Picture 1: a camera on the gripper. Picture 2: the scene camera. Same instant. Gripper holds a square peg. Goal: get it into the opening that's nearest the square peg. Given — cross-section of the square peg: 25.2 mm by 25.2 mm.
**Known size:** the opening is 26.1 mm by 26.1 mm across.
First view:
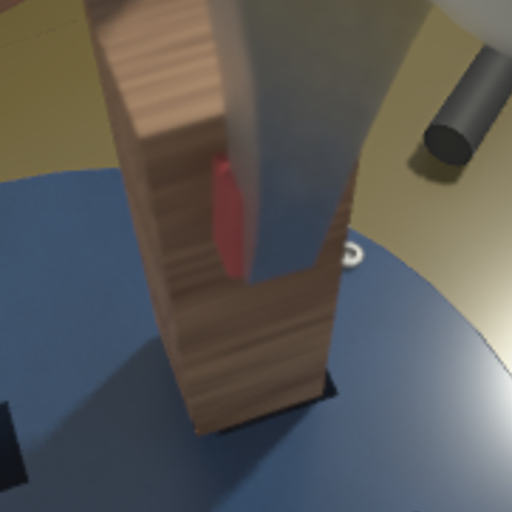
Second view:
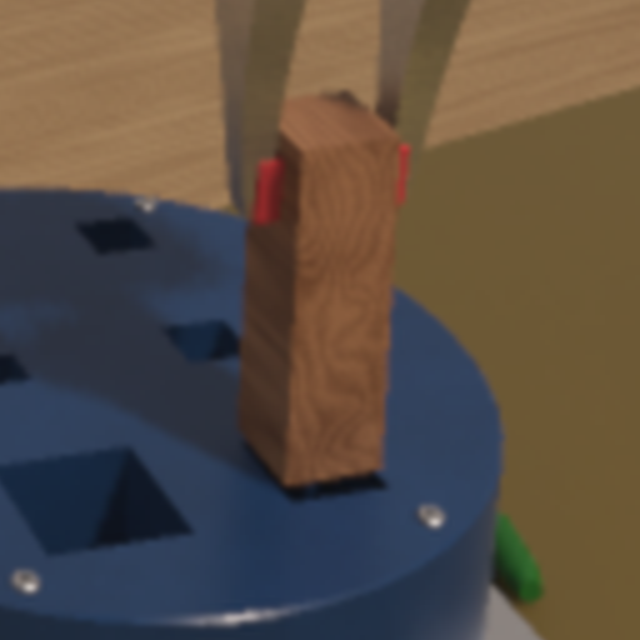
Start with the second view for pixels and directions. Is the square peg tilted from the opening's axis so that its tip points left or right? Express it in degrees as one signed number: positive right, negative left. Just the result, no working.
1.2

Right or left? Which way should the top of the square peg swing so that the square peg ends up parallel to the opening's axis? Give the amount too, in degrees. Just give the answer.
1.2 deg right

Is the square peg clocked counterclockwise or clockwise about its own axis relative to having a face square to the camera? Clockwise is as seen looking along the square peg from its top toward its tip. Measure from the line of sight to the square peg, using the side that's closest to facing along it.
counterclockwise

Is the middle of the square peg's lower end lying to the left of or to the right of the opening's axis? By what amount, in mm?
1.6 mm left

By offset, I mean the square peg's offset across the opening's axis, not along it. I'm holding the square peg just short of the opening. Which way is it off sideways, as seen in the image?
Left.

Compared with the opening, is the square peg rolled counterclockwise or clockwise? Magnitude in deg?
0.0 deg

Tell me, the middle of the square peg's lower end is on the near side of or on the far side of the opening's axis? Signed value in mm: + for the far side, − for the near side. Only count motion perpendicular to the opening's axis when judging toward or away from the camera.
2.7

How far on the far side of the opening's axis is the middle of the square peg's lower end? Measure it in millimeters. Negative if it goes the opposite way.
2.7

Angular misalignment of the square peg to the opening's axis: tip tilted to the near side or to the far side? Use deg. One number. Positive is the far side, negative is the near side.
0.7
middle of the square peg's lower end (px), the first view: [237, 358]
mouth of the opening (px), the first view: [253, 359]
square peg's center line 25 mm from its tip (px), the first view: [234, 295]
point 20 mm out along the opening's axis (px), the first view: [251, 308]
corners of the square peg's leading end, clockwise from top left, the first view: [156, 325], [275, 286], [322, 394], [197, 437]
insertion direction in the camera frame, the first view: [0.05, 0.33, 0.94]
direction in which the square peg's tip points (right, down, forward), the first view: [0.04, 0.31, 0.95]
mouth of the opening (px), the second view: [314, 464]
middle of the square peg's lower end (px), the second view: [308, 448]
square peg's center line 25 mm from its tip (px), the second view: [313, 354]
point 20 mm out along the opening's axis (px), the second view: [319, 389]
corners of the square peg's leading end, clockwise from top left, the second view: [237, 428], [330, 412], [381, 468], [285, 486]
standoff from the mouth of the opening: 2.5 mm
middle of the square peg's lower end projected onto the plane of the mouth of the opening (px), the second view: [307, 457]
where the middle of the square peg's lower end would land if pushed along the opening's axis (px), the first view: [238, 364]

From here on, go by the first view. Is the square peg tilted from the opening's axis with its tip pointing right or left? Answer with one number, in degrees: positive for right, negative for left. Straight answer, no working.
-0.4

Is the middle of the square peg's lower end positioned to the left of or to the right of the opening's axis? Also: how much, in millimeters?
3.0 mm left
